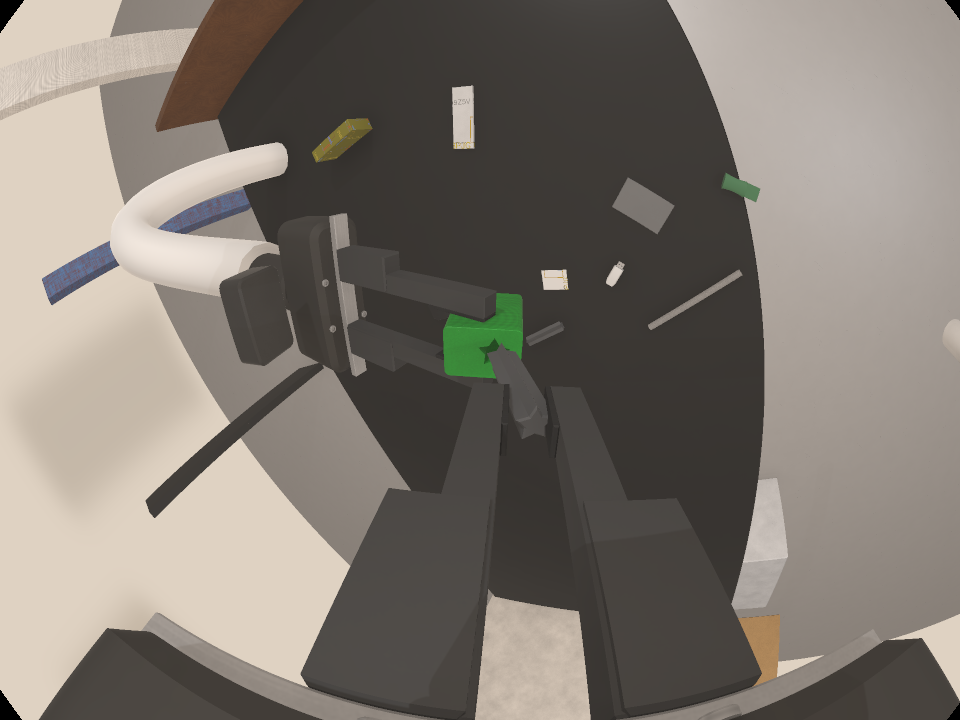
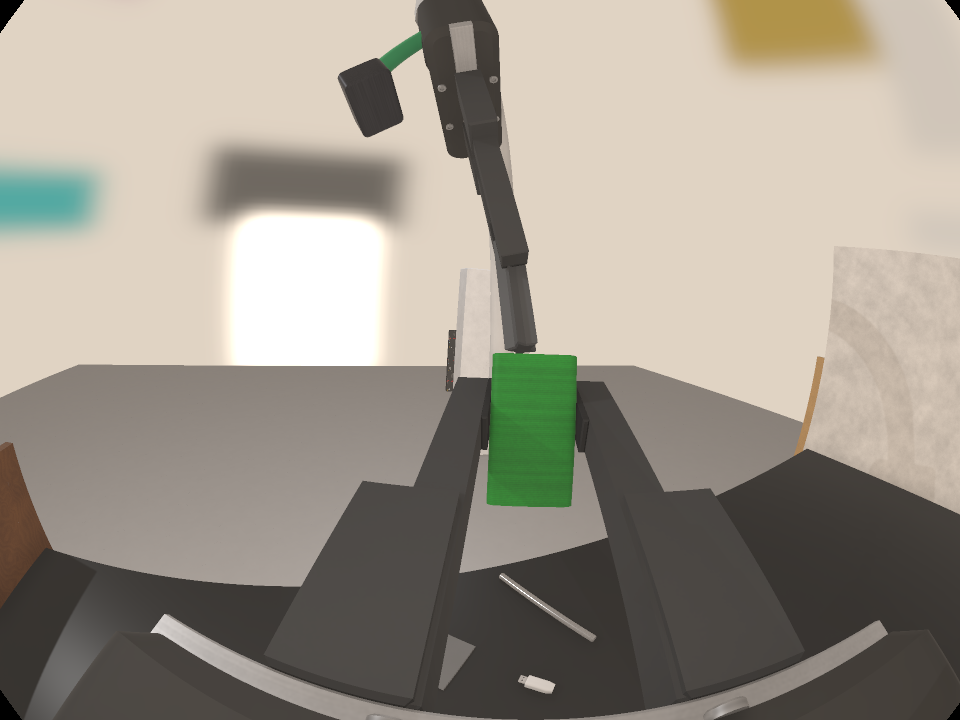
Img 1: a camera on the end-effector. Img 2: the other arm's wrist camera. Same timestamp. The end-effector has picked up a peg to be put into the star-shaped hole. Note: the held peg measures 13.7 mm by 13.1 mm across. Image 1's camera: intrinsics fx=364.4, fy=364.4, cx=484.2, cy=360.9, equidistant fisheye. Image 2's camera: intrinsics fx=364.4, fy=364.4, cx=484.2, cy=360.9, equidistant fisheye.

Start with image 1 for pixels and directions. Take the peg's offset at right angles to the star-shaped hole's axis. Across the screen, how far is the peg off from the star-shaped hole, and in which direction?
3.5 mm to the right
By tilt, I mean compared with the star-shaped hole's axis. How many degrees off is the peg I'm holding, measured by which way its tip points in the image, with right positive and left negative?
-13°
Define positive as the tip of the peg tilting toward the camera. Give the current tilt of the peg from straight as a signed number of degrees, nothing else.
-8
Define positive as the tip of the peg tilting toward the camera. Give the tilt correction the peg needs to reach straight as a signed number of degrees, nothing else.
8
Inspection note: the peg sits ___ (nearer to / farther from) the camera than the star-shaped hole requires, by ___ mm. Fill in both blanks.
Nearer to, 2.4 mm
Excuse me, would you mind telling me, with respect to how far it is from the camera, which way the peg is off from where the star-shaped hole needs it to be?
Too near the camera
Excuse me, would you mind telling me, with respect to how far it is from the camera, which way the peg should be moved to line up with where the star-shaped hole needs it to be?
Farther from the camera
